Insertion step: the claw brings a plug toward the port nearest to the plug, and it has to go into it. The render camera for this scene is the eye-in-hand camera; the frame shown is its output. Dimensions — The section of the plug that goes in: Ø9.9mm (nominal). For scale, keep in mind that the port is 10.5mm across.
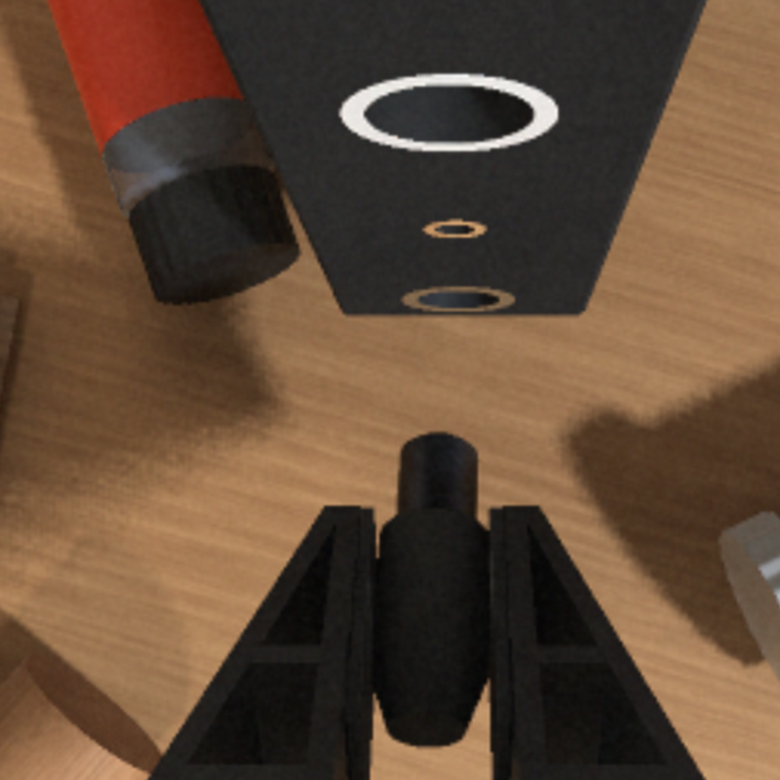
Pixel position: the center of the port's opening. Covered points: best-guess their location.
[458, 299]
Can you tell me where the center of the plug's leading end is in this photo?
[439, 448]
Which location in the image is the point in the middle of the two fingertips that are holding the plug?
[432, 563]
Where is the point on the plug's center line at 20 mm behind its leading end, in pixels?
[433, 582]
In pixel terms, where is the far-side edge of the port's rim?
[458, 308]
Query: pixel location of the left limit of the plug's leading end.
[411, 447]
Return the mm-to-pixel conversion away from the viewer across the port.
1.7
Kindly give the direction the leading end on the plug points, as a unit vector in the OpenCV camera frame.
[0.03, -0.83, 0.56]
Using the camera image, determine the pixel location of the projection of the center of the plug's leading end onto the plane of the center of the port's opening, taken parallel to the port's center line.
[439, 298]
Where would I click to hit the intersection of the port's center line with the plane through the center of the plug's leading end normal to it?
[458, 449]
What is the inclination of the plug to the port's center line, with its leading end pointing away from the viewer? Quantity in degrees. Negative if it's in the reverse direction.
32
